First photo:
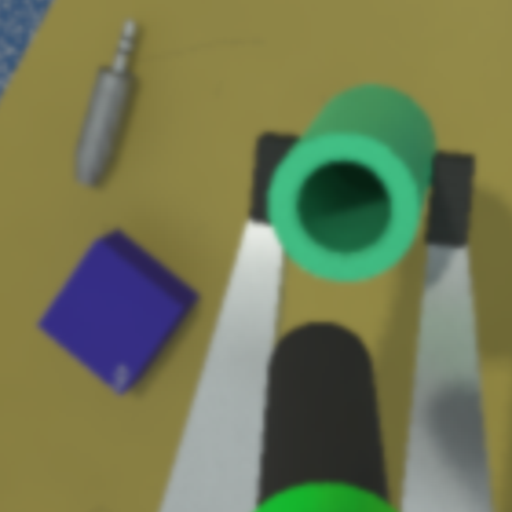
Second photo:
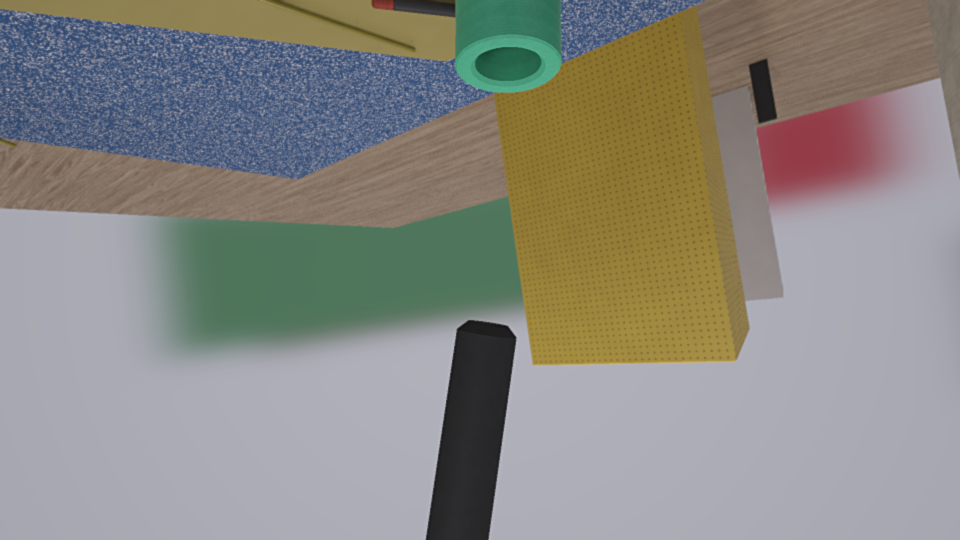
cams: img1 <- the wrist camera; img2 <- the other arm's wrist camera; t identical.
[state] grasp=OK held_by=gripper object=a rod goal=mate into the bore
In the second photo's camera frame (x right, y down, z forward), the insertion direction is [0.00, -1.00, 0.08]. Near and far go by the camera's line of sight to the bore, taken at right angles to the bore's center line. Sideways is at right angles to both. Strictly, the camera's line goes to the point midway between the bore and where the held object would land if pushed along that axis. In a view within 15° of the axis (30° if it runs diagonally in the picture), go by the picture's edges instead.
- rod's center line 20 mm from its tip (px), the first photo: (321, 436)
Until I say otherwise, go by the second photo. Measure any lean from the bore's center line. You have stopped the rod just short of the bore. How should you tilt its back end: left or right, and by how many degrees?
Right, 8°
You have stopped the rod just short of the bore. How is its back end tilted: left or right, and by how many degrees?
Left, 8°
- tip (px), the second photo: (488, 322)
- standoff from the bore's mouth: 54.6 mm
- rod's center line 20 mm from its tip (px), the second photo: (473, 425)
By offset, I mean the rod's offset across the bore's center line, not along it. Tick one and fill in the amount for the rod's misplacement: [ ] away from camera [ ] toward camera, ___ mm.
Toward camera, 4.4 mm
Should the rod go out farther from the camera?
Yes
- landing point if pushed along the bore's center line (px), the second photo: (488, 57)
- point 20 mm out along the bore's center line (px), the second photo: (508, 158)
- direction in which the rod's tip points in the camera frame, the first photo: [-0.01, -0.12, 0.99]
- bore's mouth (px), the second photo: (507, 68)
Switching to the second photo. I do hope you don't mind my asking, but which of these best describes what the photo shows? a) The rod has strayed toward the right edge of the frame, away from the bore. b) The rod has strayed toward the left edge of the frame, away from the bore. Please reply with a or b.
b
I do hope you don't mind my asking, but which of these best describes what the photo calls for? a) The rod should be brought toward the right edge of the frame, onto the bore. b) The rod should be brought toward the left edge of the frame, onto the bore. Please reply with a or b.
a
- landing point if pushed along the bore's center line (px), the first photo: (369, 238)
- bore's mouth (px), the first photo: (343, 208)
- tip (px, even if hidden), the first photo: (320, 366)
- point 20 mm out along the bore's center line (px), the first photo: (325, 244)
